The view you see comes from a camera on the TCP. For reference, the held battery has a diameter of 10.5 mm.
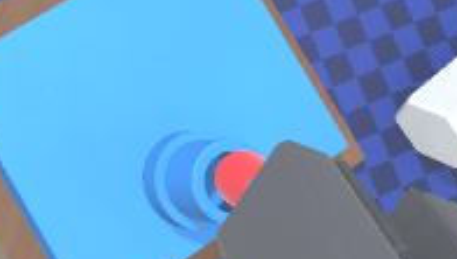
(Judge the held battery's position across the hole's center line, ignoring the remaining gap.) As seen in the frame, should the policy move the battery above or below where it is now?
Below
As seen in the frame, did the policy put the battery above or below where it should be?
Above
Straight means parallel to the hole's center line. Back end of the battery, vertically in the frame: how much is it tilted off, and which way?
18°, down
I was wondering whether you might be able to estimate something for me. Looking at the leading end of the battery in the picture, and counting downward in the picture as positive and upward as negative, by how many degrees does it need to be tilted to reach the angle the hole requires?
+18°
